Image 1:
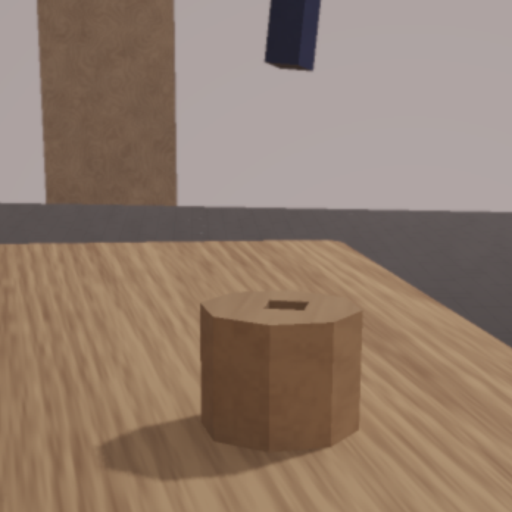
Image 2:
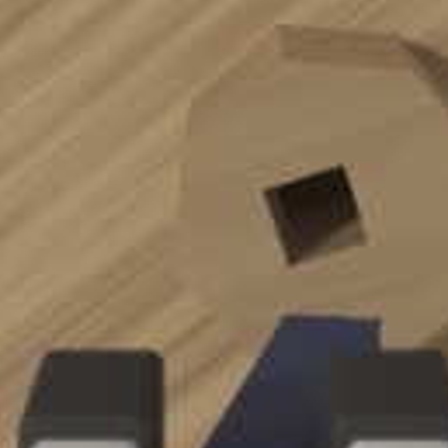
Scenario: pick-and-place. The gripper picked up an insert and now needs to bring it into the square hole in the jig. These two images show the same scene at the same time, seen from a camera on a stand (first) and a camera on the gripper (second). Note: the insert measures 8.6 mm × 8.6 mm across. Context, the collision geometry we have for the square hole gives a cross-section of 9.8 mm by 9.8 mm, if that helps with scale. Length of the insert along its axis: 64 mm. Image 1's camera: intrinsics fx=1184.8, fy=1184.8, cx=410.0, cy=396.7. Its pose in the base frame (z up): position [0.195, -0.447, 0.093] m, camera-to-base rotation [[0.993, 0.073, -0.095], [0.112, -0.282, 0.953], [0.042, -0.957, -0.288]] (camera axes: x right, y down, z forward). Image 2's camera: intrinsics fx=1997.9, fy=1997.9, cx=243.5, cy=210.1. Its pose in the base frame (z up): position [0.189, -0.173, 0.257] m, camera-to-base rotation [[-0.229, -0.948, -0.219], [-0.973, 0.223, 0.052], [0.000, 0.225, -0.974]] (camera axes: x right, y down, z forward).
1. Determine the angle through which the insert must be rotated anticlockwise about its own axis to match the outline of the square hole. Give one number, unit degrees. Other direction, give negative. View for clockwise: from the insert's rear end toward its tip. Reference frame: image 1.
18.2
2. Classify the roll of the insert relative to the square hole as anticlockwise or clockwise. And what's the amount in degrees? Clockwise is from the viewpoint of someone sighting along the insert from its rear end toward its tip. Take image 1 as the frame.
18.2 deg clockwise
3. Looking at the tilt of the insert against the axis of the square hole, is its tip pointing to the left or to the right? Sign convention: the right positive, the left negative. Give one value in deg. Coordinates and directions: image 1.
-5.4
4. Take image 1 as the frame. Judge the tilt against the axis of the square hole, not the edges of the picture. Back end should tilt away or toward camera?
toward
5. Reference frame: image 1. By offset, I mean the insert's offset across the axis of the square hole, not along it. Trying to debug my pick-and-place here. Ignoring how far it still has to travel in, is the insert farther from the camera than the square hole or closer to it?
Farther
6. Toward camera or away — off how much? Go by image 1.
0.6 mm away from the camera.
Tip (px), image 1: (289, 67)
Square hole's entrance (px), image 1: (286, 304)
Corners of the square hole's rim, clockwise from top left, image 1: (268, 299), (308, 301), (303, 310), (263, 308)
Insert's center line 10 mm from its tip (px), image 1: (293, 22)
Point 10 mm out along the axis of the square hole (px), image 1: (286, 264)
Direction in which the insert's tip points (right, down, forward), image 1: [-0.12, 0.98, 0.13]
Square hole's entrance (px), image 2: (316, 217)
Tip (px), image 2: (332, 362)
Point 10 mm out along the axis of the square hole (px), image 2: (320, 237)
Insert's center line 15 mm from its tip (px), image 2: (308, 412)
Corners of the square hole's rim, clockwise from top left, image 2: (264, 191), (344, 165), (369, 243), (289, 268)
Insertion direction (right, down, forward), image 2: [0.00, -0.22, 0.97]
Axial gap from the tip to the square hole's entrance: 55.8 mm
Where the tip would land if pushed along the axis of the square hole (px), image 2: (311, 219)
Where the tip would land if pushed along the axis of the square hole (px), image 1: (286, 304)
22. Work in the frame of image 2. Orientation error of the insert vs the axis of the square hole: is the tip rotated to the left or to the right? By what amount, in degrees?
10.1 deg right
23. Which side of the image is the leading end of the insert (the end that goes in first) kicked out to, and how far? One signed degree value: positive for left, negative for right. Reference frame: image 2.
-10.1°
